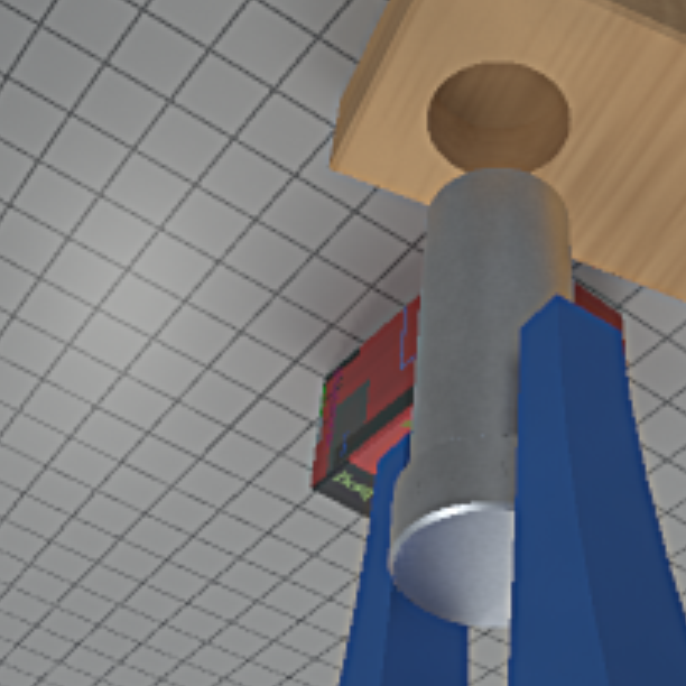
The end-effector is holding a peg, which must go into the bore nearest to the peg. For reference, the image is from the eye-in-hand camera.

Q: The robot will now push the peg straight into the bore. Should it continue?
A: Yes. It's lined up and straight, so guide it straight in.
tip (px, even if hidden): [497, 220]
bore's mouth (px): [498, 121]
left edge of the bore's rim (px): [426, 121]
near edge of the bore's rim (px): [499, 61]
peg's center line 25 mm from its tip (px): [496, 365]
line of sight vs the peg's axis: 39°
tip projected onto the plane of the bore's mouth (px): [498, 121]
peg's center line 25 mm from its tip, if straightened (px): [496, 365]
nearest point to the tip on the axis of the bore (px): [497, 220]
